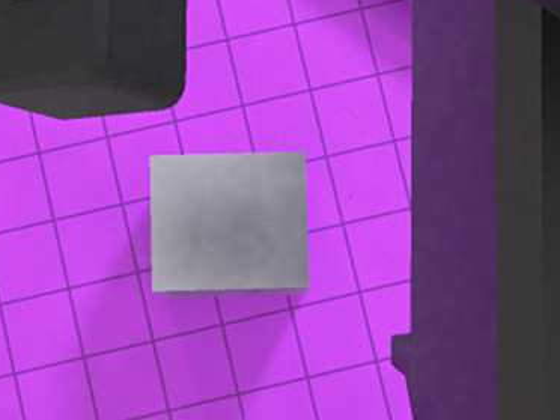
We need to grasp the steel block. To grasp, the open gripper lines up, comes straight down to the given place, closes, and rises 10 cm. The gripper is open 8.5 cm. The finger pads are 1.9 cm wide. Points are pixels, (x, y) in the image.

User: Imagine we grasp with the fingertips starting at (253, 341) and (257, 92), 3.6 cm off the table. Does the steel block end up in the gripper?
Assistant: Yes.
